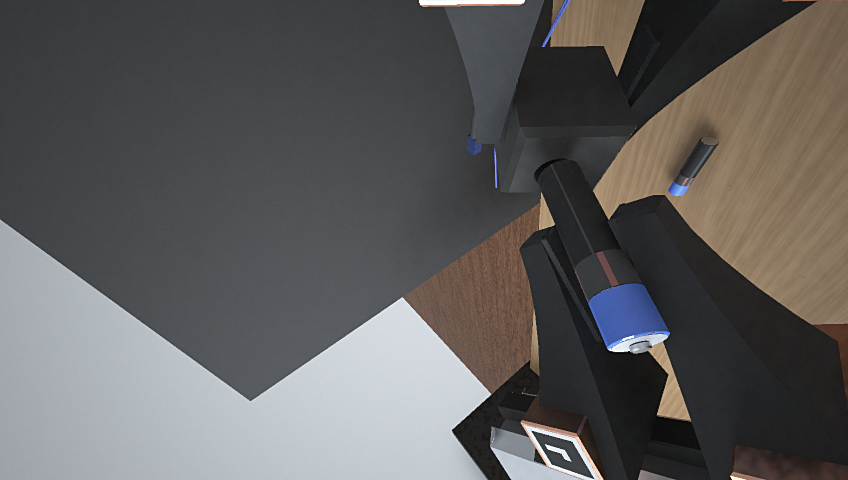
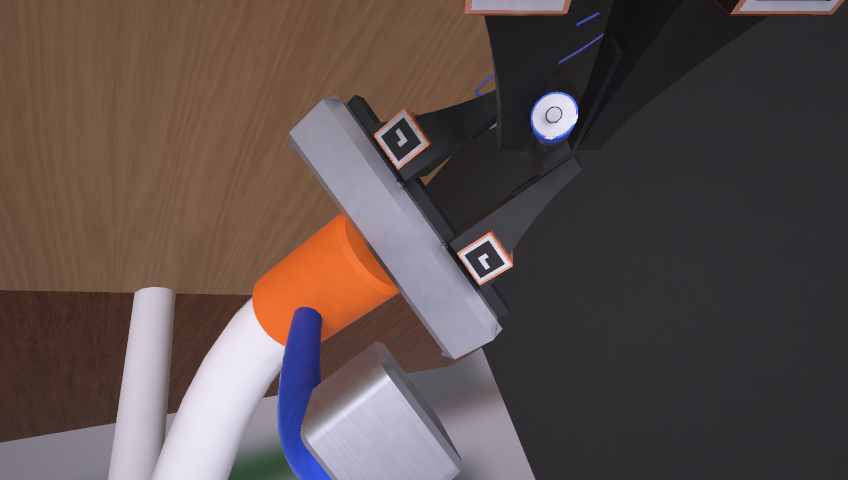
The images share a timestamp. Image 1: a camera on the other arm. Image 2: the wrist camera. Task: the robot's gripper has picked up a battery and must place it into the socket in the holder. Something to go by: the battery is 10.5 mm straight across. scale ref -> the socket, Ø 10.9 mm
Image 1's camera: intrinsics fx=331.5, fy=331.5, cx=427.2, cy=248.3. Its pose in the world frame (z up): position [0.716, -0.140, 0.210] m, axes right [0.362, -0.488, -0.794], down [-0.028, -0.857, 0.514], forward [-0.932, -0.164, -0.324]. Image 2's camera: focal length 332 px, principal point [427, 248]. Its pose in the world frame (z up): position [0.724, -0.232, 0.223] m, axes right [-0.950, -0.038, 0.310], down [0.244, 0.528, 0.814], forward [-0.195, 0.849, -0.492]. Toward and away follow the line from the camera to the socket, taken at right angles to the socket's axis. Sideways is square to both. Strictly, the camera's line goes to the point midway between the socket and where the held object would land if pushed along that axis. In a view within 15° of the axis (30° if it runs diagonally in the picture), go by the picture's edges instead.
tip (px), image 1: [558, 174]
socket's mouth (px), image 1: [554, 173]
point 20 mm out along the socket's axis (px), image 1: [569, 234]
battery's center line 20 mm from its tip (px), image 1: [588, 237]
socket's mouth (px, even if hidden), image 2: [560, 121]
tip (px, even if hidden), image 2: [550, 137]
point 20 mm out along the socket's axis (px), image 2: [573, 113]
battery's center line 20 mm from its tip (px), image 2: [551, 129]
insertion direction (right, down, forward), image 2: [0.18, -0.23, 0.96]
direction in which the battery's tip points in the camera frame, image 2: [0.33, -0.20, 0.92]
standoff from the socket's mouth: 6 mm
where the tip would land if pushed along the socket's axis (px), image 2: [547, 138]
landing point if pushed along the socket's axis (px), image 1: [553, 156]
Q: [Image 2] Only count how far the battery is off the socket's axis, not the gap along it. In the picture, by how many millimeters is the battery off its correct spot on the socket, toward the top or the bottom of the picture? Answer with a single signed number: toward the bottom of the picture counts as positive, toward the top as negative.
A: +6 mm
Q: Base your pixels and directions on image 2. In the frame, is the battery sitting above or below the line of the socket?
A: Below
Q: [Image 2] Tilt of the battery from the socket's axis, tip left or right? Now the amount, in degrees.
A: 8.6 degrees right
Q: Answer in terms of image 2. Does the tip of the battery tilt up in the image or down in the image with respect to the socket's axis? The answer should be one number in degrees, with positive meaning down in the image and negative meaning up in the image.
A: 1.4
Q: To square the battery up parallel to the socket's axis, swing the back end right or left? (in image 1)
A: left
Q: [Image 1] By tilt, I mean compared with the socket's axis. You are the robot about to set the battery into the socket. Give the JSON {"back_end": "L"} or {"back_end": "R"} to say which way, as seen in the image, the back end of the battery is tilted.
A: {"back_end": "R"}
